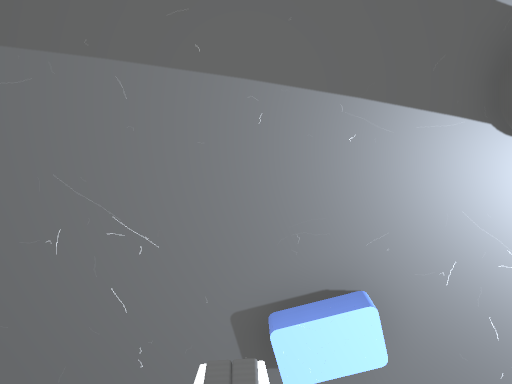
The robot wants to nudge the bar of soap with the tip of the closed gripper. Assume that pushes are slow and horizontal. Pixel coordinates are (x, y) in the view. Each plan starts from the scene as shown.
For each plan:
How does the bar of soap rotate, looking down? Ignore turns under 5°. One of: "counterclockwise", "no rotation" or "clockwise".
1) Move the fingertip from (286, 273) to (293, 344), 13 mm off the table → counterclockwise
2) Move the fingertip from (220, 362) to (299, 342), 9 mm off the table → no rotation
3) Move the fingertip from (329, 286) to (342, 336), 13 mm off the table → clockwise
